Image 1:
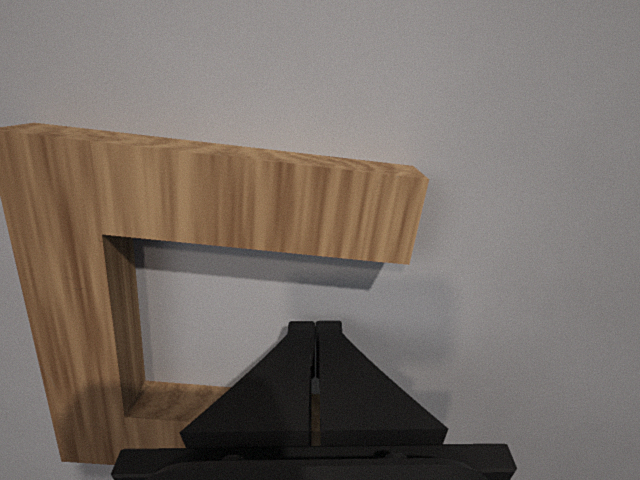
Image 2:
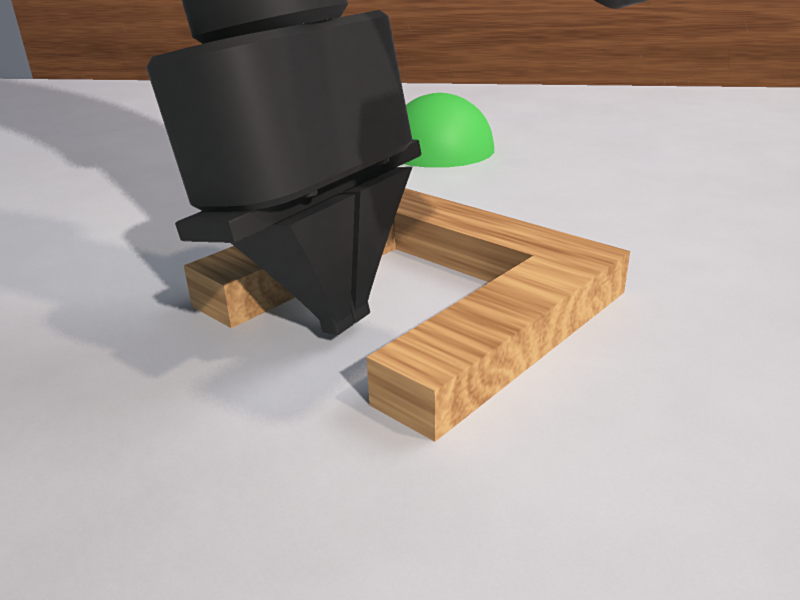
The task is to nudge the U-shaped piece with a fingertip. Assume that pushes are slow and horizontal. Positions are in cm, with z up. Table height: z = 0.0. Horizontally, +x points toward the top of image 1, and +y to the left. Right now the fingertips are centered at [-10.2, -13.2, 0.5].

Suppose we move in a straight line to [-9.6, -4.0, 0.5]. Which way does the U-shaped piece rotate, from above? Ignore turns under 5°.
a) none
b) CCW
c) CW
a

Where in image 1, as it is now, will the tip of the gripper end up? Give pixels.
[40, 313]

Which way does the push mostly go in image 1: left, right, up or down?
left

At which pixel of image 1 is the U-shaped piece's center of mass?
[189, 325]

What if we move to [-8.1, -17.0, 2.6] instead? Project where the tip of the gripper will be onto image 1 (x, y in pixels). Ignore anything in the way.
[454, 312]

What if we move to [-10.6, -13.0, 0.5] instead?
[308, 337]
